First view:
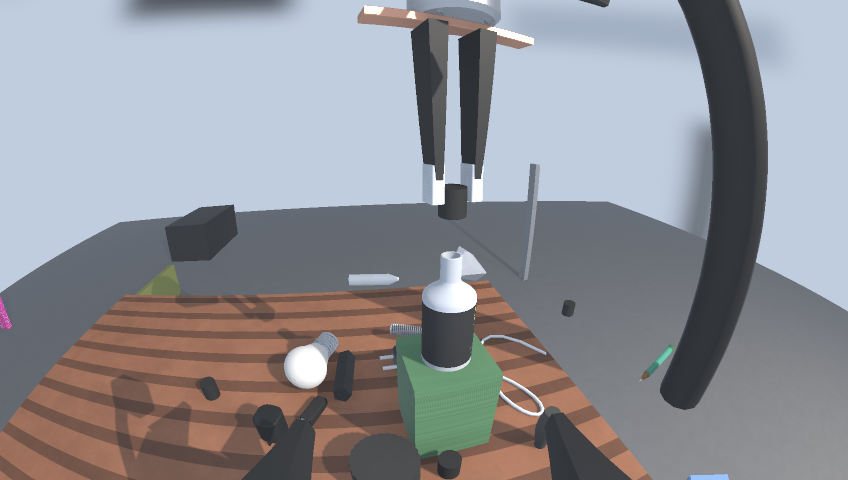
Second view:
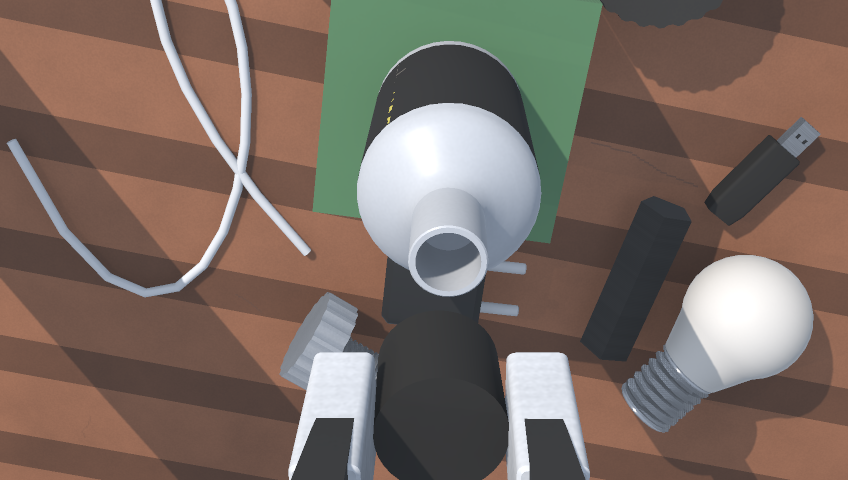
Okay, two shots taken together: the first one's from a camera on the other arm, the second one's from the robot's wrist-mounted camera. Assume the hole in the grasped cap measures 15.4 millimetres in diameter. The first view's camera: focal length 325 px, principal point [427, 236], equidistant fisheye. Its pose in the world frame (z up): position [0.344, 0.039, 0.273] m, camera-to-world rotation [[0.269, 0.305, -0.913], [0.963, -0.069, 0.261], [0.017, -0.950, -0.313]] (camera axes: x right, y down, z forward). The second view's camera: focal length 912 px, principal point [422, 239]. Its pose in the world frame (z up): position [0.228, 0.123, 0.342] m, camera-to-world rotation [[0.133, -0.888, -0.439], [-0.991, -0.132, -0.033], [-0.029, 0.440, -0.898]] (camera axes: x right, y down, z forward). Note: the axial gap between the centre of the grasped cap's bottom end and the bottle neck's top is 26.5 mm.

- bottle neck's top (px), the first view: [451, 255]
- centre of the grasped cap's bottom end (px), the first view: [452, 215]
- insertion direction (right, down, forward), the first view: [-0.02, 0.95, 0.31]
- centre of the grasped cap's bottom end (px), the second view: [437, 362]
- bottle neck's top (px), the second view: [448, 262]
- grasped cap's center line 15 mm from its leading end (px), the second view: [440, 416]
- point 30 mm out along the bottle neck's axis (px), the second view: [447, 351]
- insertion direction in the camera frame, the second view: [0.03, -0.44, 0.90]
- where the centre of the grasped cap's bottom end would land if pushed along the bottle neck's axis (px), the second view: [439, 283]
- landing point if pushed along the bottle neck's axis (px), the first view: [450, 252]
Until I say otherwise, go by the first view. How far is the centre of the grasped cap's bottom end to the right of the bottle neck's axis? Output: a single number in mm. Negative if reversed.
-0.7
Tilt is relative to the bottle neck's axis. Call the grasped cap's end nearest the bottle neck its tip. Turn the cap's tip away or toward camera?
toward
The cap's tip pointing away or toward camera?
away
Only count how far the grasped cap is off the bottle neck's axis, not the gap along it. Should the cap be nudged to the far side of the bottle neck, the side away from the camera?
No
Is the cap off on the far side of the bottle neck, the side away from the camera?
Yes
